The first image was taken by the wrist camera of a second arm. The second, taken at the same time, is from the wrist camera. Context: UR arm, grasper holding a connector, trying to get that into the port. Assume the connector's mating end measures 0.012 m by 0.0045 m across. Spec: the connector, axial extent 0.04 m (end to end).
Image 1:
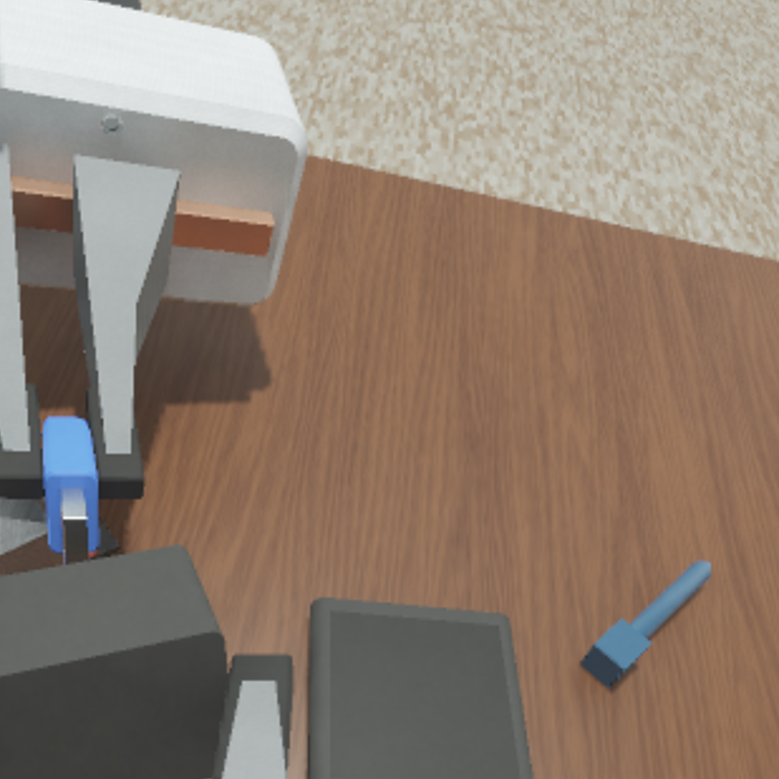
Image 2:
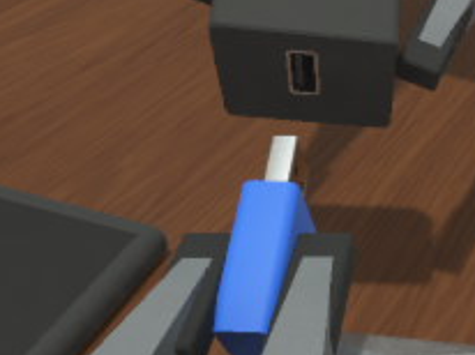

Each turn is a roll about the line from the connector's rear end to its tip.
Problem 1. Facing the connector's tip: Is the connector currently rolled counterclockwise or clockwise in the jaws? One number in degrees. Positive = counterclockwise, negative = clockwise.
1
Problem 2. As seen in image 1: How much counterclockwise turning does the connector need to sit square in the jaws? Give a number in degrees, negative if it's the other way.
-1
